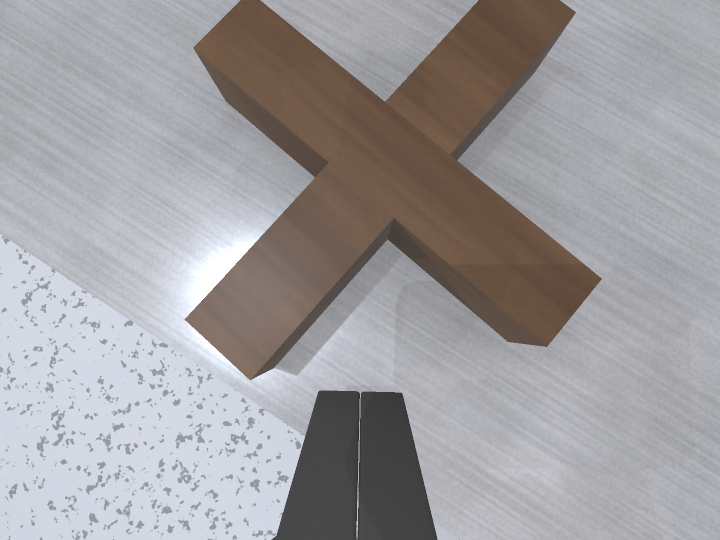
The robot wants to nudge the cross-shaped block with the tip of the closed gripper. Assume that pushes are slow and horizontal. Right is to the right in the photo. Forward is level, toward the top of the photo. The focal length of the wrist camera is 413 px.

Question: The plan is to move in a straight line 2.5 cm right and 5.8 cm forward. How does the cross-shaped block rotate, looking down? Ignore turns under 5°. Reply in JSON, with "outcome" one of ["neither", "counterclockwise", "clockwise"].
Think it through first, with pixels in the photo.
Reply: The push goes from (359, 414) to (469, 150).
In the photo, it goes mostly up.
The center of mass is at (386, 177). Projected to the push's height, it's at (387, 170).
The push's line passes right of the center of mass.
Pushing up, right of the center of mass, turns it counterclockwise.
Answer: {"outcome": "counterclockwise"}
